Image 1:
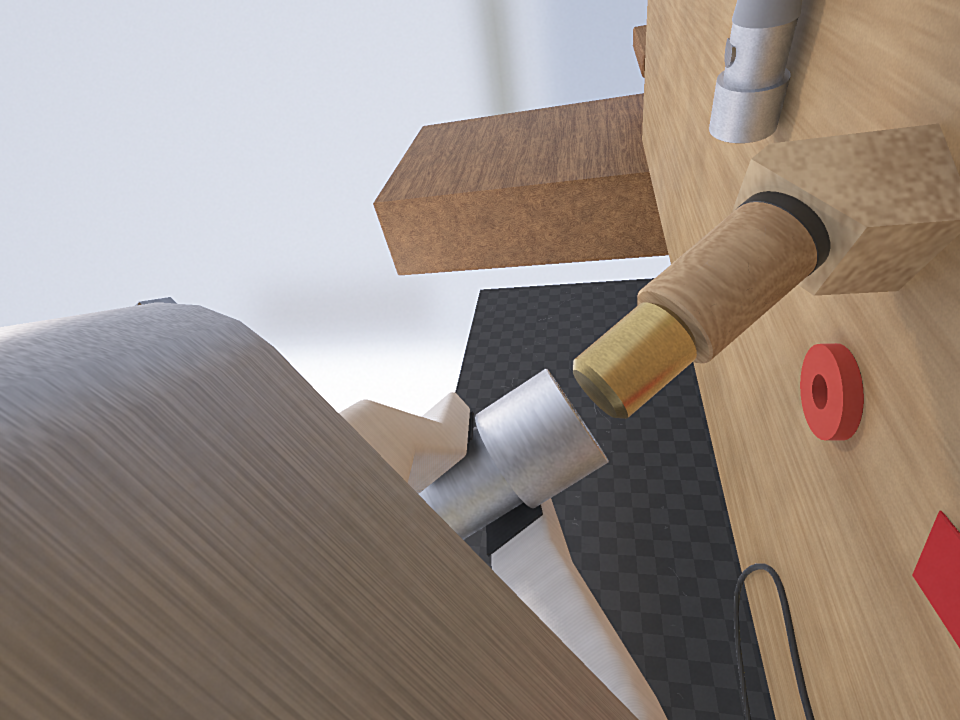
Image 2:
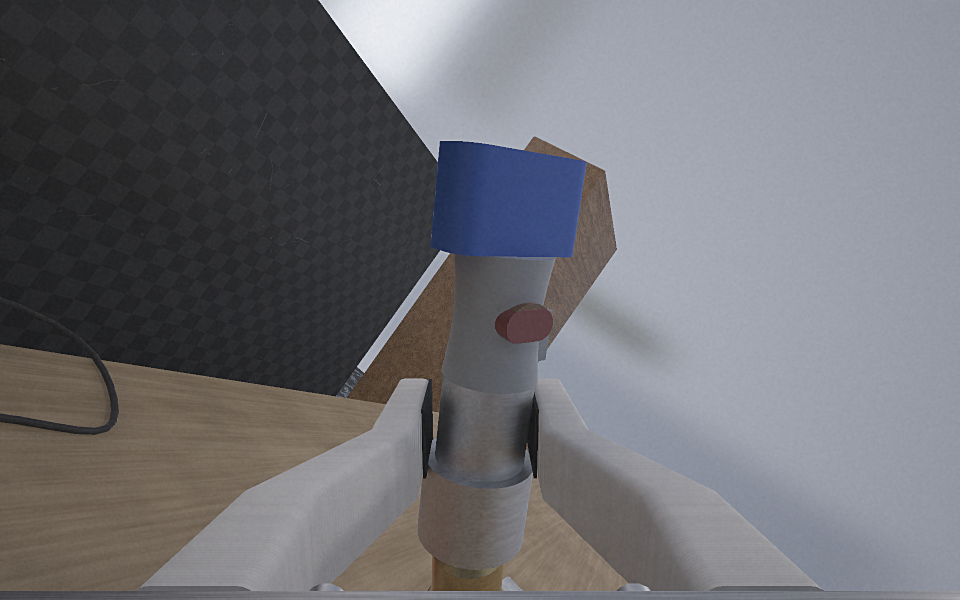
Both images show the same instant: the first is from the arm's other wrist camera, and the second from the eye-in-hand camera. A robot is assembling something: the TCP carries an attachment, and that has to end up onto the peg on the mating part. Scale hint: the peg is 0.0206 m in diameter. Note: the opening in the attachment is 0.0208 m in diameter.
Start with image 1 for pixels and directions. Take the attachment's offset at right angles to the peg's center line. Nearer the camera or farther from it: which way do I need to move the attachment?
Farther from it.
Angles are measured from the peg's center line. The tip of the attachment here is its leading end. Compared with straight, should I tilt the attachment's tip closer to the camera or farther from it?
Farther from the camera.
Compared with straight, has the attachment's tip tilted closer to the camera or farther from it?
Closer to the camera.
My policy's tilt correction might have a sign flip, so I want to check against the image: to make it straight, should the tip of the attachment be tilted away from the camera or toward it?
The tip should be tilted away from the camera.
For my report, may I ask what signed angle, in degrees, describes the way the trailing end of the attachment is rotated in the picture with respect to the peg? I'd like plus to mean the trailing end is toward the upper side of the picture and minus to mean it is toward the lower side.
+8°
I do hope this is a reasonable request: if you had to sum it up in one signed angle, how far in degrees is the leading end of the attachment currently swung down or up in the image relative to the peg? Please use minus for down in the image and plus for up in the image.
-8°
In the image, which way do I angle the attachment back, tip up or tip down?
Tip up
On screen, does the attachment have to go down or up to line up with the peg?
Up
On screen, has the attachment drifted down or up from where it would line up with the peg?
Down
